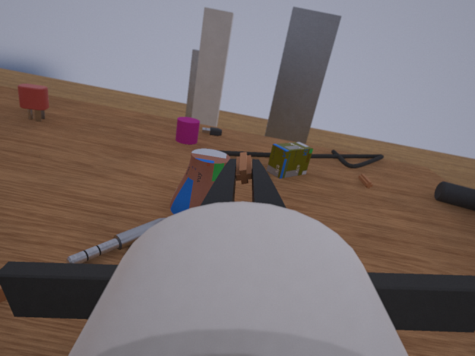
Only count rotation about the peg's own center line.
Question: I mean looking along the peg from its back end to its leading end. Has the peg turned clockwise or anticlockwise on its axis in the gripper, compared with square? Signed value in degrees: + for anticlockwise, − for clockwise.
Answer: 9
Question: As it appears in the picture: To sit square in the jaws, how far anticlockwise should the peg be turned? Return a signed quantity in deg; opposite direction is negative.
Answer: -9
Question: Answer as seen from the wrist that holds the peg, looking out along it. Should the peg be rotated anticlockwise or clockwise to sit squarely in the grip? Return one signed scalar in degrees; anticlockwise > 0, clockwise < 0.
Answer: -9
